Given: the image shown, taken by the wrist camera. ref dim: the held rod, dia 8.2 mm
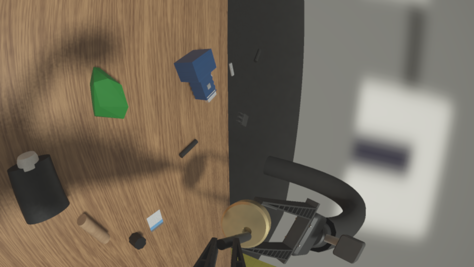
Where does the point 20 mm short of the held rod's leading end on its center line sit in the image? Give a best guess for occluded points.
x=234, y=240
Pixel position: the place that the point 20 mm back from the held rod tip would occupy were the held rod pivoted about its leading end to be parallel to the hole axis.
x=240, y=244
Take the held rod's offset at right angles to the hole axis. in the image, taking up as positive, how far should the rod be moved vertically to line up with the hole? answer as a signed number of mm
-4 mm
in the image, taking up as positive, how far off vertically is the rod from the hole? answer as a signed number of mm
+4 mm
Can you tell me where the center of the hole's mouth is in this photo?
x=246, y=231
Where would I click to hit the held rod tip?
x=247, y=236
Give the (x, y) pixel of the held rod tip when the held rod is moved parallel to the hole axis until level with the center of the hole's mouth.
x=253, y=228
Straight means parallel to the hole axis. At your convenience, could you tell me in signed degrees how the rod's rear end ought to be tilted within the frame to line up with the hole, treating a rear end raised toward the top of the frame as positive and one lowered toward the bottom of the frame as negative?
-8°
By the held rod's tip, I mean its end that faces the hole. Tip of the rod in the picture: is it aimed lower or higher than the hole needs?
lower
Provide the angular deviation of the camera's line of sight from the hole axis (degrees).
24
